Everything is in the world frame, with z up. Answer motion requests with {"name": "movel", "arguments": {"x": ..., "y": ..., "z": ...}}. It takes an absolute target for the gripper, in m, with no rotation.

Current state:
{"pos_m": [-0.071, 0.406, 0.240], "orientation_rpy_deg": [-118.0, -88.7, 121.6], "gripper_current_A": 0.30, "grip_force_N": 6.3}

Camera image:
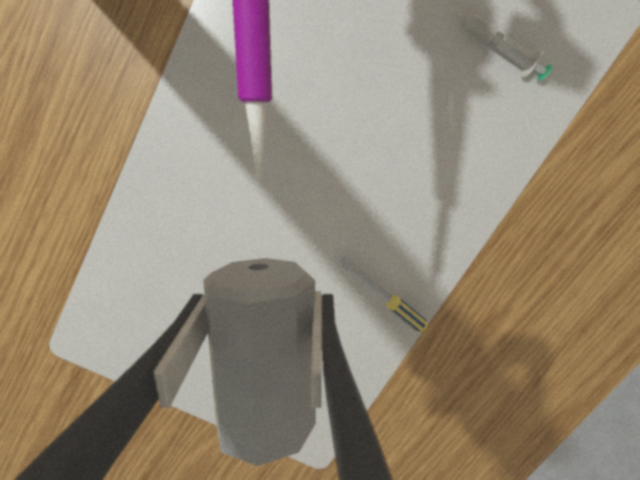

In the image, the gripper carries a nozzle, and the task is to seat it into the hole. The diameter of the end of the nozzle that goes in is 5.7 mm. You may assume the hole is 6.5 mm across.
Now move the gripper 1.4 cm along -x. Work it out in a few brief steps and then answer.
Now at [-0.071, 0.406, 0.240]
Move by [-0.014, 0.000, 0.000]
x: -0.071 - 0.014 = -0.085
y: 0.406 + 0.000 = 0.406
z: 0.240 + 0.000 = 0.240
=> {"name": "movel", "arguments": {"x": -0.085, "y": 0.406, "z": 0.240}}
